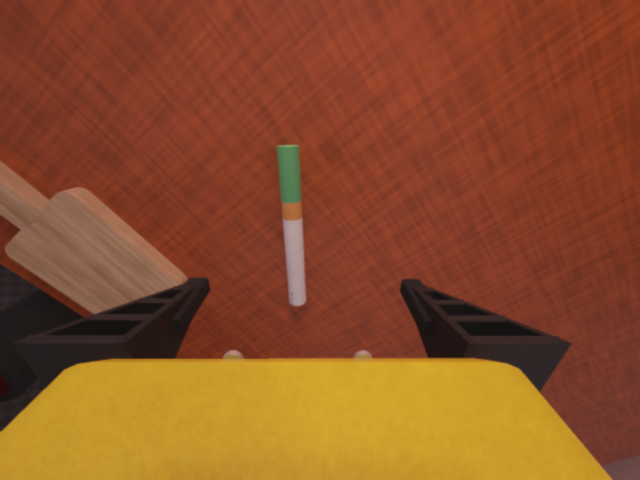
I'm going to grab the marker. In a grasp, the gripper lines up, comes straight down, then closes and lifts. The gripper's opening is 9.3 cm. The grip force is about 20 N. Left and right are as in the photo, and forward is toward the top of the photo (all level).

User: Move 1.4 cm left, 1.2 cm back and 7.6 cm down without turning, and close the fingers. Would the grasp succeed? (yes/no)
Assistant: no

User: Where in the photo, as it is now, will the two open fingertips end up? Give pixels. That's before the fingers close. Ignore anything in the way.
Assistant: (232, 239) and (350, 241)

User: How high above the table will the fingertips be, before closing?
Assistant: 2.1 cm
